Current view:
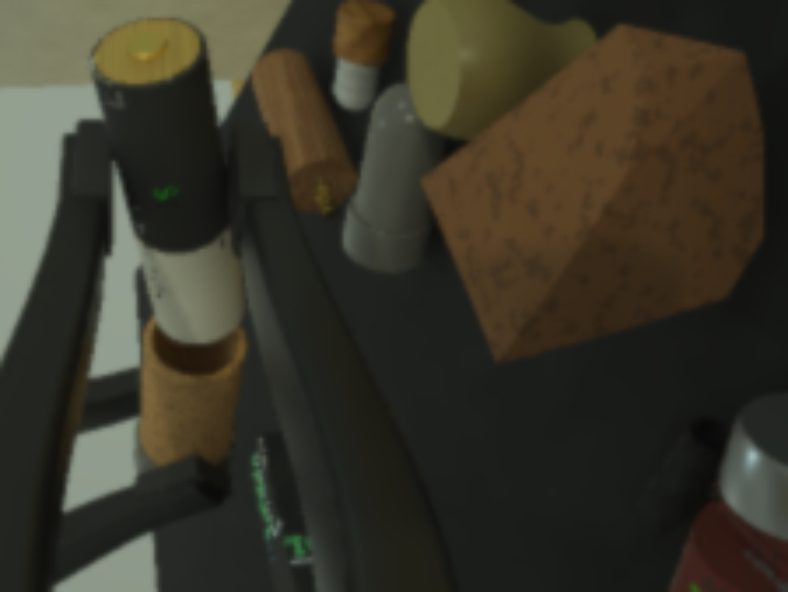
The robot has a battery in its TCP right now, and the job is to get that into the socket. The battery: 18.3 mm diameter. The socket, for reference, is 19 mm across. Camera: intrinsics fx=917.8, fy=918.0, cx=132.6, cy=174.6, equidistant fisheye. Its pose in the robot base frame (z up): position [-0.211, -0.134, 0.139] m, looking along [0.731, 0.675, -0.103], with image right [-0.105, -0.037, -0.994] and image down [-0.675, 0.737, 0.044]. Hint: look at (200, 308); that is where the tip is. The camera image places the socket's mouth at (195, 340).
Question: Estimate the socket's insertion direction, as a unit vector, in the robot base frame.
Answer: [0.00, 1.00, -0.03]

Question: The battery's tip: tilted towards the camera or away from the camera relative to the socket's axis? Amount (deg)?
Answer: Away, 3°

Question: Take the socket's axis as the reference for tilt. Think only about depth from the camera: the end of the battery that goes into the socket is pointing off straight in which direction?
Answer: Away from the camera

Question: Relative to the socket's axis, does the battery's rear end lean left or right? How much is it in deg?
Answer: Left, 11°

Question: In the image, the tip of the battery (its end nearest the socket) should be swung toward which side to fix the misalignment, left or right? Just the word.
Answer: left

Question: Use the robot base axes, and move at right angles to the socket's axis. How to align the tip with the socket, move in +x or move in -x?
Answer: +x
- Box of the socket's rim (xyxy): [151, 306, 239, 375]
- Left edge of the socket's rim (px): (151, 335)
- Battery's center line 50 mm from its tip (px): (162, 122)
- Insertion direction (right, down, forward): [-0.01, 0.74, 0.68]
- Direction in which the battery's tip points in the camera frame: [0.18, 0.71, 0.68]
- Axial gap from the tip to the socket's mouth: 14 mm
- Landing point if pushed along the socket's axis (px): (195, 349)
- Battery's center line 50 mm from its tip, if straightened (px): (219, 114)
